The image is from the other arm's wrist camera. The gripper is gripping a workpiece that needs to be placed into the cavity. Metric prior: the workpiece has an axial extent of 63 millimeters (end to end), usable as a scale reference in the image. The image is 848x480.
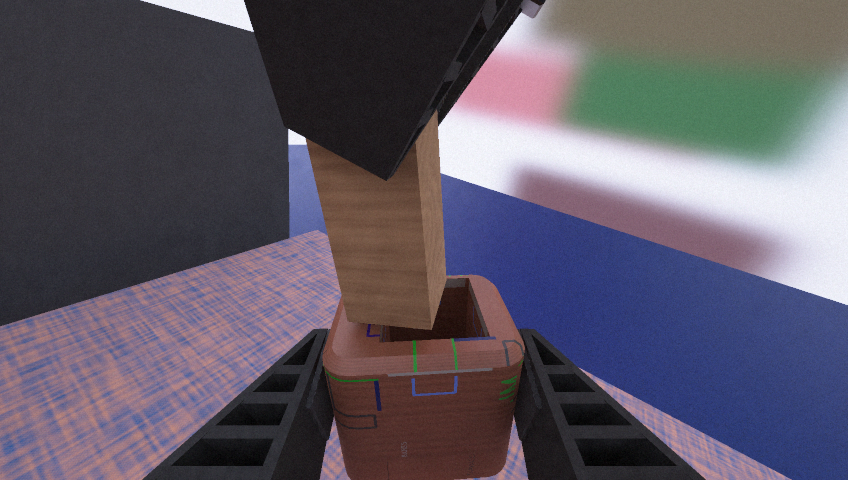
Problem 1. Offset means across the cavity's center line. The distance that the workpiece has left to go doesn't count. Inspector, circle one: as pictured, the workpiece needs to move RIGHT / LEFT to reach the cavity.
Right
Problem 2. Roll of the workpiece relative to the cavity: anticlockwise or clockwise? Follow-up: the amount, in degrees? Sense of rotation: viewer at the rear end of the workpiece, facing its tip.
16° clockwise
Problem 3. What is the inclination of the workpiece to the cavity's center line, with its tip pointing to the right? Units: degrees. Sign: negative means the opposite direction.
4
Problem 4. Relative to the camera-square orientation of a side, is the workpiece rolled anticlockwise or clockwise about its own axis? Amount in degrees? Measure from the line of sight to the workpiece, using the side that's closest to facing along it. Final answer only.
21° clockwise
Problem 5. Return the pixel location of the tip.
(401, 301)
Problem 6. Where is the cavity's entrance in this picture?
(430, 305)
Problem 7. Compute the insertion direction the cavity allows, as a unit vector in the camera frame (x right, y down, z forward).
[0.01, 0.91, 0.42]
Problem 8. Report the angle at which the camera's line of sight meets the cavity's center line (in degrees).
53
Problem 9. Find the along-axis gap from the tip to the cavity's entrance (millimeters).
1.6
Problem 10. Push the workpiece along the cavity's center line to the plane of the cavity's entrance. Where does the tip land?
(401, 306)
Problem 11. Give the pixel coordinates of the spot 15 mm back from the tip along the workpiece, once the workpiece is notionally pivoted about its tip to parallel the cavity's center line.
(398, 245)
